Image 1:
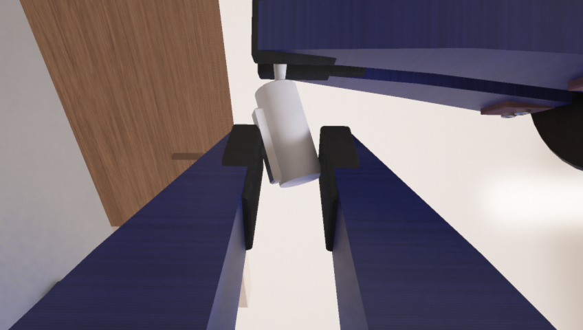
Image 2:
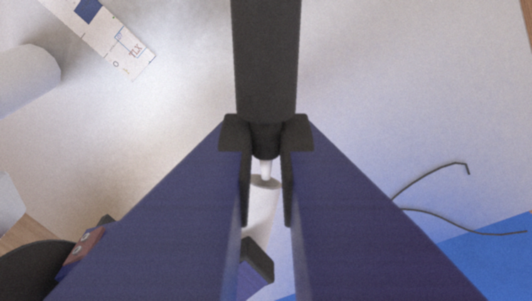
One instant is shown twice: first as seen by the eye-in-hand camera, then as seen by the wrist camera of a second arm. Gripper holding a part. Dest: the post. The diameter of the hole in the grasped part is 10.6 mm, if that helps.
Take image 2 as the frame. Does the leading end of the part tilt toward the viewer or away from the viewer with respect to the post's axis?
Away
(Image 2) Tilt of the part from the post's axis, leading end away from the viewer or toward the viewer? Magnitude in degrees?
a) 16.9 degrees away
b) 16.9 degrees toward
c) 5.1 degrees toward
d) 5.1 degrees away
a
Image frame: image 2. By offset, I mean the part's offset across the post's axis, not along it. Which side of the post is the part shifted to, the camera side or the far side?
The far side, 1.4 mm.
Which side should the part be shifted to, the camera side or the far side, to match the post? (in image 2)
The camera side, 1.4 mm.
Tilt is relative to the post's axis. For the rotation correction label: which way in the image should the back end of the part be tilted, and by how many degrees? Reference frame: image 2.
Right, 12.1°
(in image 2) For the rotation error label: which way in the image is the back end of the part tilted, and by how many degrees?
Left, 12.1°
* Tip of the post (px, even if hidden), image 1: (279, 83)
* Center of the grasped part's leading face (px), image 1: (275, 89)
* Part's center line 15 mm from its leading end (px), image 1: (288, 135)
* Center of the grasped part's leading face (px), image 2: (263, 180)
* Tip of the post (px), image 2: (266, 177)
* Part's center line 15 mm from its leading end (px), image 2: (254, 220)
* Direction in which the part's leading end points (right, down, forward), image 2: [0.21, -0.94, -0.26]
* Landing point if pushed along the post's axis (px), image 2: (263, 175)
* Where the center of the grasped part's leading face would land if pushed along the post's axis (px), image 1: (275, 82)
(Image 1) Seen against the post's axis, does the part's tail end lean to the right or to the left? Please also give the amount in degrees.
Right, 16.1 degrees
